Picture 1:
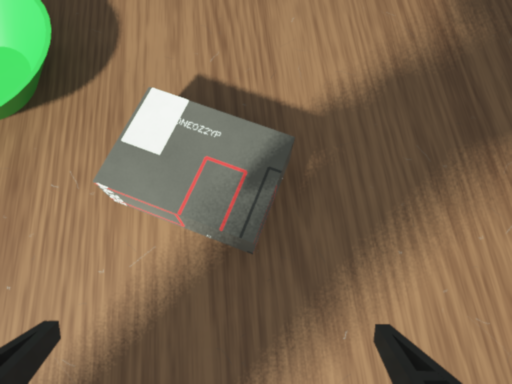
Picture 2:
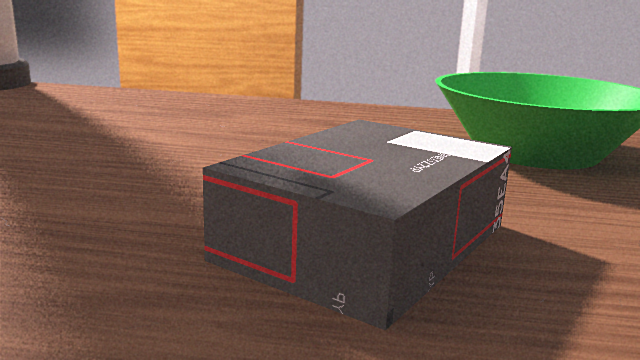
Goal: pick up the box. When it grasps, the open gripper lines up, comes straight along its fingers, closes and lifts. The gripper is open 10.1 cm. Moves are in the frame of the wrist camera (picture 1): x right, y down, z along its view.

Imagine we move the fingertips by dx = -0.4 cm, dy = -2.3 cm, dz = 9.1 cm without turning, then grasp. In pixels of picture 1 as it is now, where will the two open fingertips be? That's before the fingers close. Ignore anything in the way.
(140, 228) and (314, 230)

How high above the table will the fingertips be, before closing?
3.5 cm

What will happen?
It slips out of the fingers as they lift.

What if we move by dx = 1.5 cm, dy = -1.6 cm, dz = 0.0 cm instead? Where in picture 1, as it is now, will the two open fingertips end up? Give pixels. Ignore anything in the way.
(107, 279) and (421, 282)

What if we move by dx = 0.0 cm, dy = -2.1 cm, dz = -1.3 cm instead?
(33, 273) and (389, 277)
